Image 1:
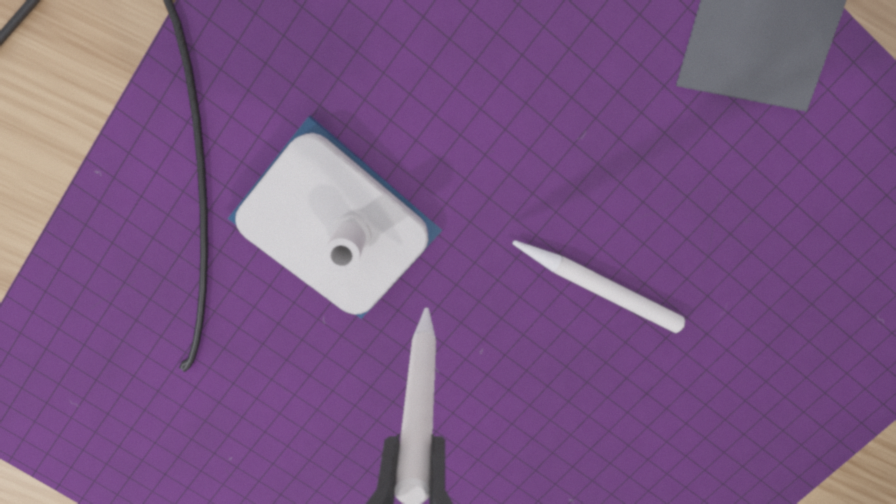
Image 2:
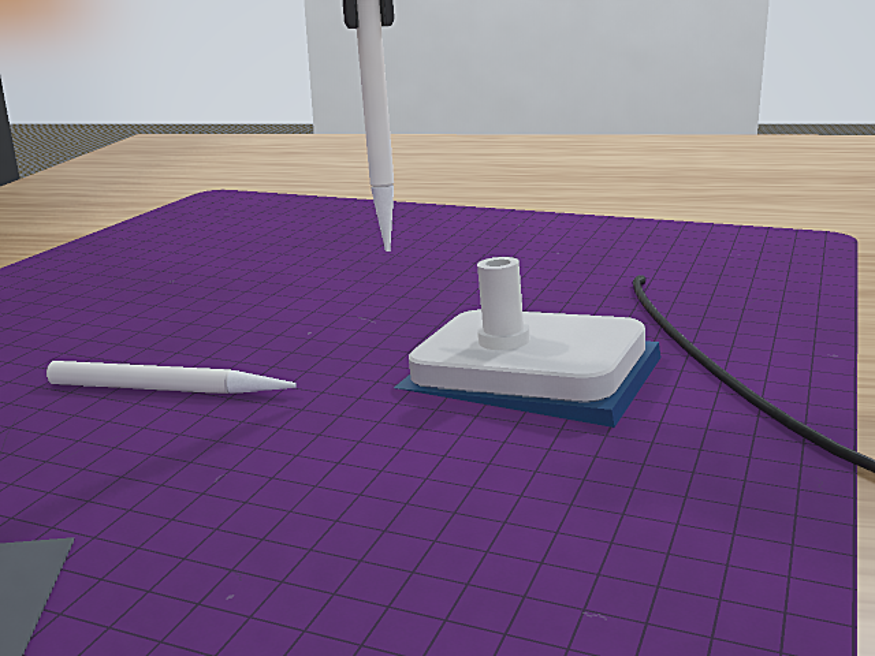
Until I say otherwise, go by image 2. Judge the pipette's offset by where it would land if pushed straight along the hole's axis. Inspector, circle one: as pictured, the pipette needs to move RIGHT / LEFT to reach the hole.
Right
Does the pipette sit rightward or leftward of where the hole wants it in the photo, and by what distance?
Leftward, 38 mm
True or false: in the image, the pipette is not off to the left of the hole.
False
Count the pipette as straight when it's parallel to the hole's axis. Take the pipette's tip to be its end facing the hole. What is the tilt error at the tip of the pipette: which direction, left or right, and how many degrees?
Left, 2°
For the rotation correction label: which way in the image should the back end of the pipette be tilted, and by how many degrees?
Left, 2°
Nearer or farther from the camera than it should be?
farther
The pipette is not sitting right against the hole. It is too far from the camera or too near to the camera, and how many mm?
Too far from the camera, by 13 mm.
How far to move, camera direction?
13 mm toward the camera.
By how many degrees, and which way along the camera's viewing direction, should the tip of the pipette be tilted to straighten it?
4° away from the camera
